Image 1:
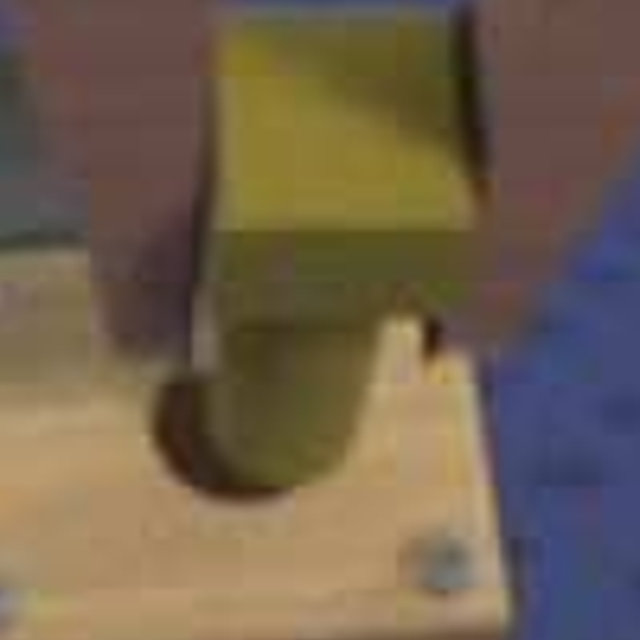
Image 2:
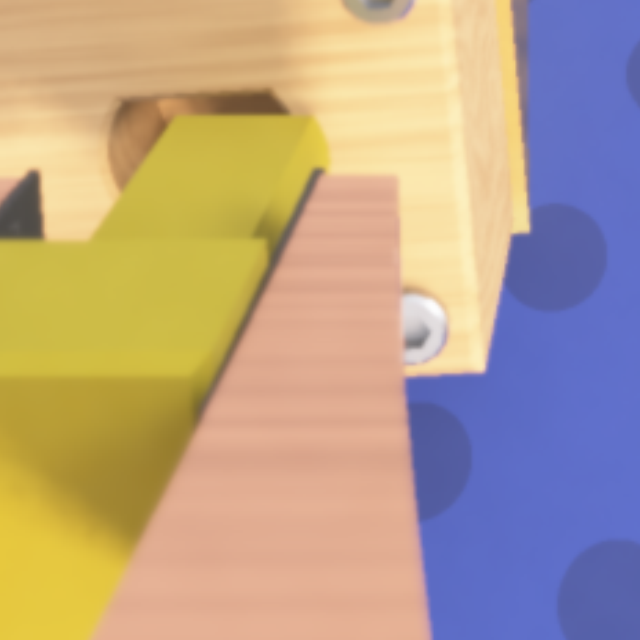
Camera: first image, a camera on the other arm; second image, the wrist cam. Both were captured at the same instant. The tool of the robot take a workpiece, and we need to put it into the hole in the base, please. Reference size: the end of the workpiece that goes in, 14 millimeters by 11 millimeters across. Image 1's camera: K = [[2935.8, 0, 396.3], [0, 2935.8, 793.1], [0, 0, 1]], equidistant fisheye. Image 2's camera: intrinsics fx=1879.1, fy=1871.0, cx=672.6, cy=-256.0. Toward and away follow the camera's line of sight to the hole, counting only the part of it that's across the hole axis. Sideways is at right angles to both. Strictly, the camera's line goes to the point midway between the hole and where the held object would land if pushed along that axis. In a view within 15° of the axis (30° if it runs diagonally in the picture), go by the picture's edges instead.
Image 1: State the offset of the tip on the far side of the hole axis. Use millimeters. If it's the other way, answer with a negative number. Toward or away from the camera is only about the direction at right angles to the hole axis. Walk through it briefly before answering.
Image 1: tip at [283, 419], hole at [238, 420]
Image 2: tip at [248, 157], hole at [200, 156]
Let g be the gap along the axis, d the offset away from image 1's camera, and s the offset to the right in image 1
s ≈ 4.0 mm
In image 1 it looks 0.6 mm out along the axis: 0.45 g + 0.89 d - 0.01 s = 0.6
In image 2 it looks -1.9 mm out along the axis: 0.44 g - 0.83 d - 0.34 s = -1.9
Solving: g = 0.1 mm, d = 0.7 mm
Answer: 0.7
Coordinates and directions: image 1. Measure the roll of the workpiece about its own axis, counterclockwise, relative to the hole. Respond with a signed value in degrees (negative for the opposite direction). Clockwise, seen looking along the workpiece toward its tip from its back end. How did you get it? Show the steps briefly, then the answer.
Across its tip, its midline runs from [214, 420] to [352, 417]
Matched to the hole, that would run from [214, 424] to [352, 414]
So it's rolled about 3° clockwise
Answer: -3
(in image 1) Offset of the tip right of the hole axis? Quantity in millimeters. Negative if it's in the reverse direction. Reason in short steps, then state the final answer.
Tip at [283, 419], hole at [238, 420]
Gap along the axis ≈ 0.1 mm
Pushed straight in, it lands at [283, 419]
Its miss has a component of 44.3 px right
Scale that way ≈ 11.05 px/mm
Offset = 44.3 / 11.05 = 4.0 mm
Answer: 4.0
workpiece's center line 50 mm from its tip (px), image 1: [334, 123]
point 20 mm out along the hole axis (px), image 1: [253, 314]
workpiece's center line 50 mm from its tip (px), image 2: [54, 498]
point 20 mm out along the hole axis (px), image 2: [132, 263]
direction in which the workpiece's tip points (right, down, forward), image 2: [0.00, -0.18, 0.98]
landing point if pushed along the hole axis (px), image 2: [248, 156]
